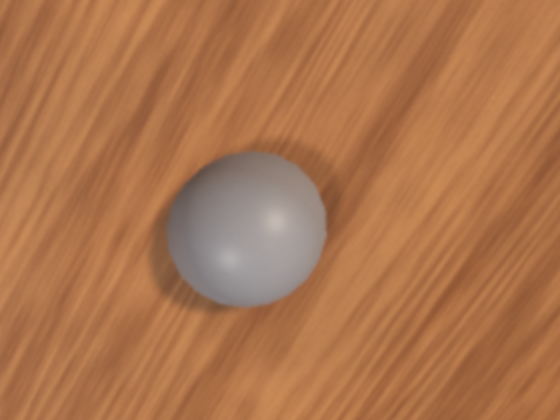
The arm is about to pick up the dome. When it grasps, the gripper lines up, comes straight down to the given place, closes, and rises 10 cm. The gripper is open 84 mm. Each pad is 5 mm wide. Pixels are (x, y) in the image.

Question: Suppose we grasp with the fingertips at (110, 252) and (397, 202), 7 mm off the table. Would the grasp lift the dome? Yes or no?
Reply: Yes
